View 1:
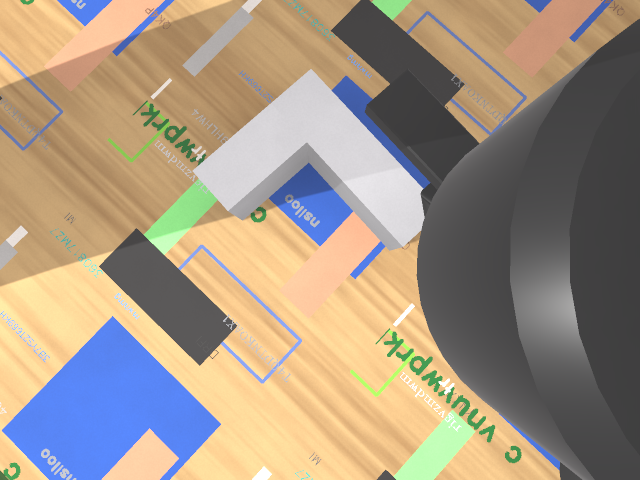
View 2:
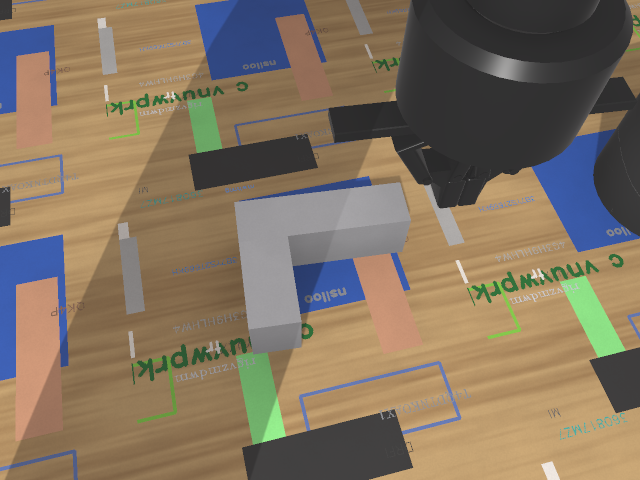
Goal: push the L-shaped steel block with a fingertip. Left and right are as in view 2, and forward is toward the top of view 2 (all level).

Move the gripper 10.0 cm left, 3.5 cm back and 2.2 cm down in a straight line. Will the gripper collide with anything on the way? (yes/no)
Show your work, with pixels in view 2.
Path of the gripper's tip: (452, 193) to (260, 270)
Height above the table: 3.2 cm to 1.0 cm
After 1.6 cm, a finger hits the L-shaped steel block at (402, 194).
Answer: yes
